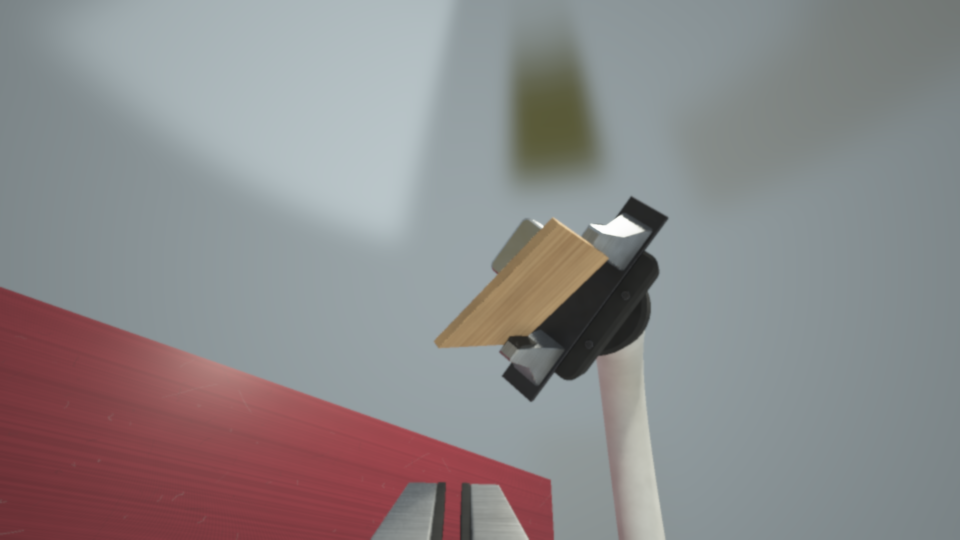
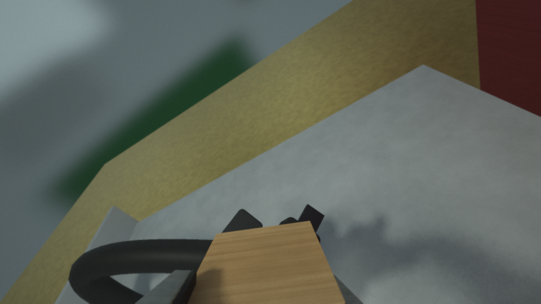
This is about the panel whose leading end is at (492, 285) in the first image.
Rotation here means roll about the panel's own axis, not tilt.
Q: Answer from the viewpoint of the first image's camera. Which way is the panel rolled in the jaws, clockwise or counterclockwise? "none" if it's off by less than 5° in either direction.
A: Clockwise
